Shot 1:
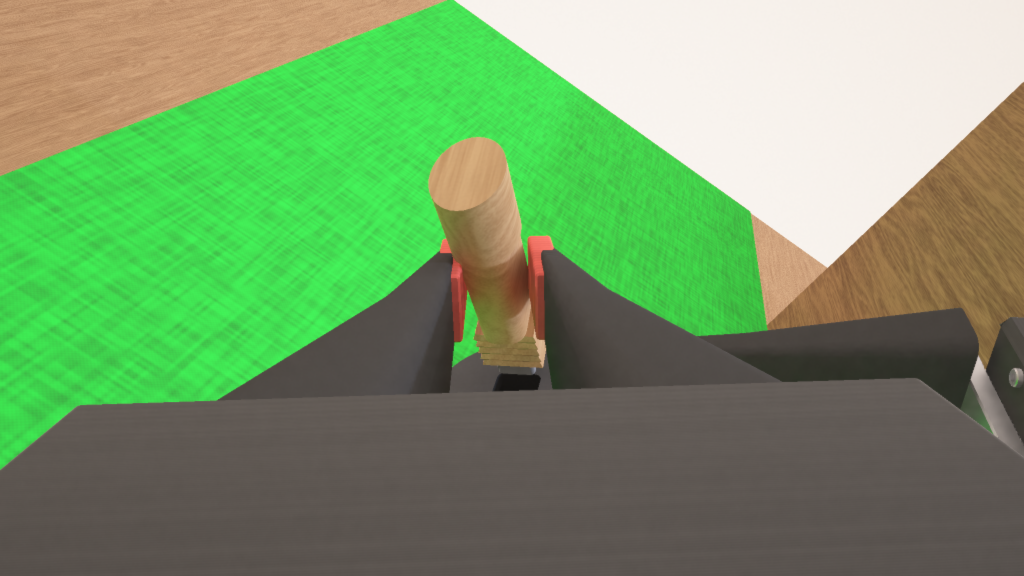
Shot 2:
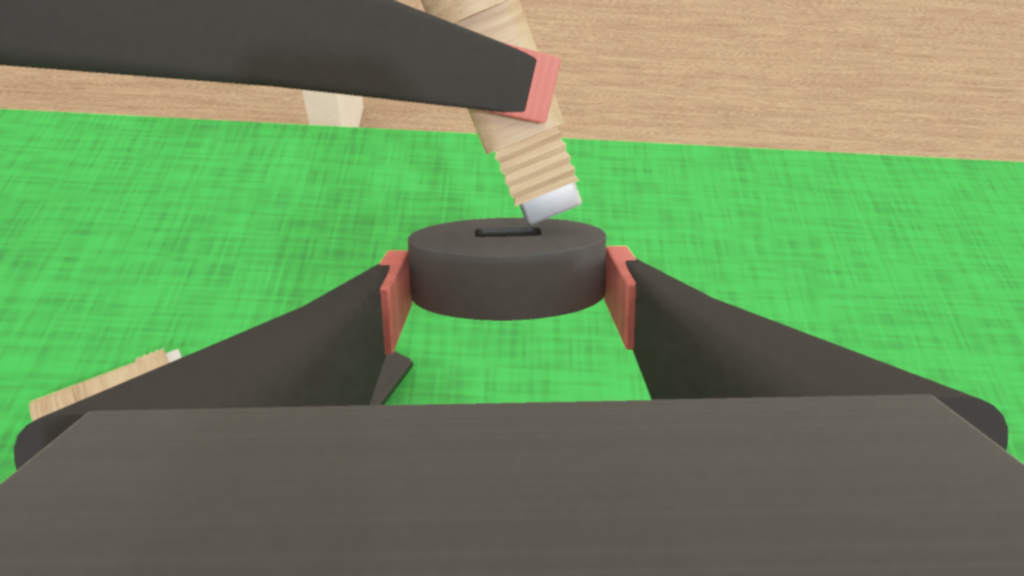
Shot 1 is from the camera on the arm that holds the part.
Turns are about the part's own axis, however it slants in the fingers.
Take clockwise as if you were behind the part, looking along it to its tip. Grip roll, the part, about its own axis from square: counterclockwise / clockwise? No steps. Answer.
Clockwise
